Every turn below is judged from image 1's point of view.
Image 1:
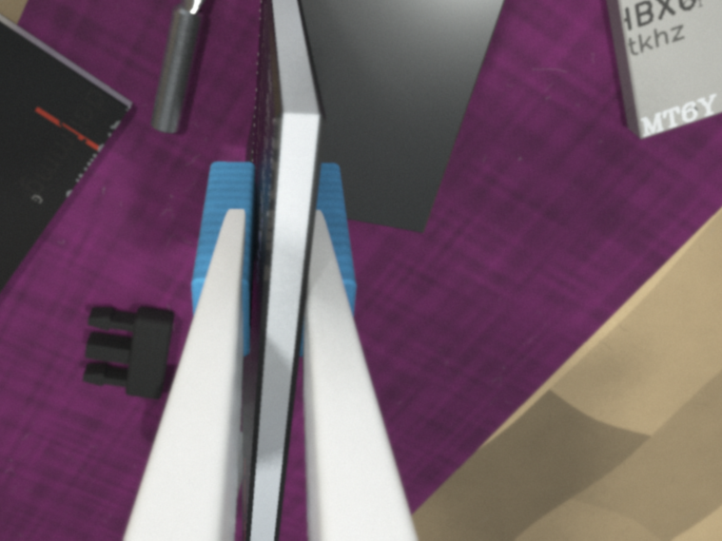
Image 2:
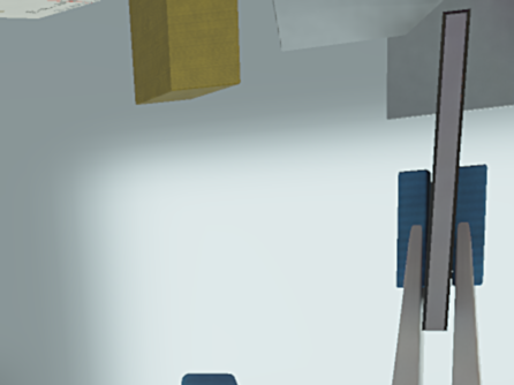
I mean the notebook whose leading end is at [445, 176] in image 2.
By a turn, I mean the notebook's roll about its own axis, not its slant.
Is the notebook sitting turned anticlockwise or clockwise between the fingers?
anticlockwise

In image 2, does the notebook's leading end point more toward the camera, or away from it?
toward

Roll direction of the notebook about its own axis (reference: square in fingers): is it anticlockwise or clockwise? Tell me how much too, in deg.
2° anticlockwise
